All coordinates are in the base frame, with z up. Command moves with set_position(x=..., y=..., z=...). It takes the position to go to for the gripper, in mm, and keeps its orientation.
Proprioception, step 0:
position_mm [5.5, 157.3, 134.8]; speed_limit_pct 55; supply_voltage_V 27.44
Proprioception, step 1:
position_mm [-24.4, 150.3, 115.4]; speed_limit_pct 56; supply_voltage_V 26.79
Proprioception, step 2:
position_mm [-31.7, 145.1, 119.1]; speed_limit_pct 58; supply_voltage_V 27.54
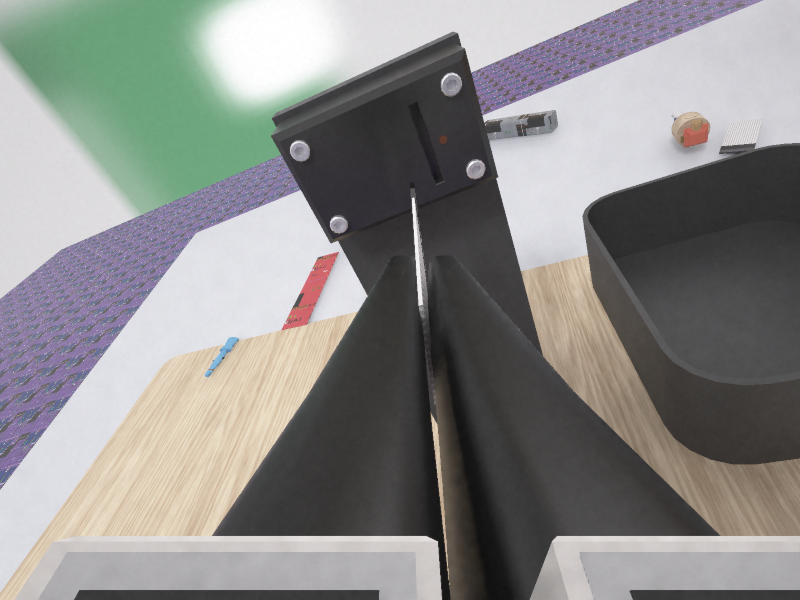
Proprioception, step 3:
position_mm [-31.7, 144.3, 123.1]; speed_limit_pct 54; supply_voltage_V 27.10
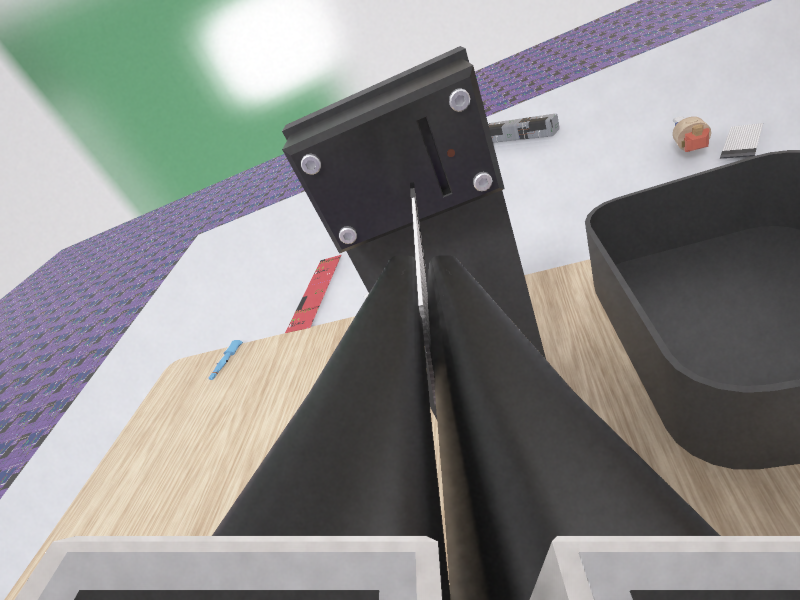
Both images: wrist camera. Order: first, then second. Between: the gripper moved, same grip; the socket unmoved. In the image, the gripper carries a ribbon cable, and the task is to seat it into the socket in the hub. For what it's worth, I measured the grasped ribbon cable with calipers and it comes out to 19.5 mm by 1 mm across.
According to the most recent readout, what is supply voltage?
27.10 V

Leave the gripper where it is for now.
set_position(x=-31.7, y=144.3, z=123.1)
